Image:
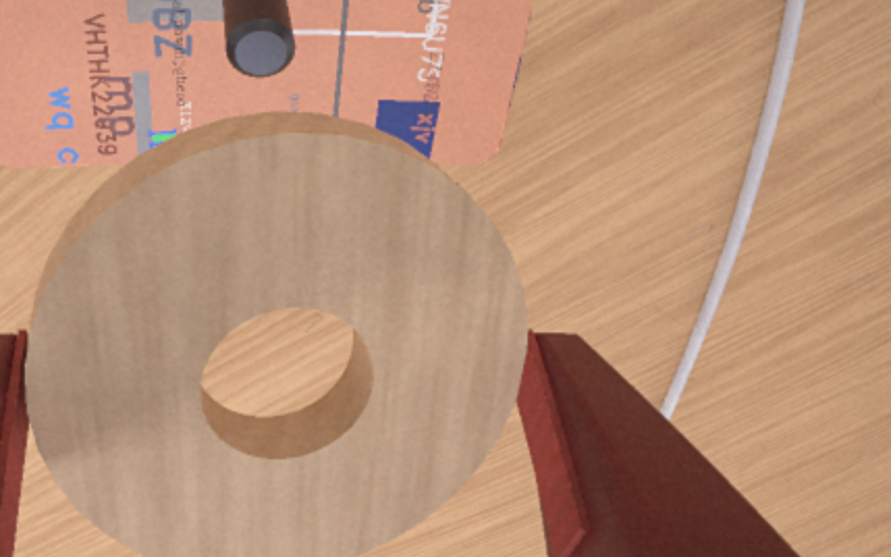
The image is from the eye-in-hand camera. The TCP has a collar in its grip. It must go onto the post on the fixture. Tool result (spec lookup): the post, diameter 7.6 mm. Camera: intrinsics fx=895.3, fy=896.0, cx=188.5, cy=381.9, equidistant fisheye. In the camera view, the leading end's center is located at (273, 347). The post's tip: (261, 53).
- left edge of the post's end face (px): (235, 55)
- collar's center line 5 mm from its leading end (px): (285, 380)
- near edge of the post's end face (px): (258, 31)
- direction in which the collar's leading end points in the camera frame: [-0.10, -0.52, 0.85]
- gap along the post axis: 0.0391 m
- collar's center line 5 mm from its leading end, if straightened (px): (277, 398)
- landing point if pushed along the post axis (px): (249, 78)
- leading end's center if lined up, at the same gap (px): (291, 319)
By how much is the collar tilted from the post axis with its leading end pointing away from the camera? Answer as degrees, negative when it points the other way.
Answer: 19
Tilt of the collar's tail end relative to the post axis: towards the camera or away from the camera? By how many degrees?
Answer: towards, 19°
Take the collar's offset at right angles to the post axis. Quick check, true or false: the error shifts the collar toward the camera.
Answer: False
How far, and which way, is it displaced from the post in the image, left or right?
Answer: 1.6 mm left
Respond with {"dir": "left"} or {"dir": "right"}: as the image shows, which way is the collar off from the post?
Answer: {"dir": "left"}
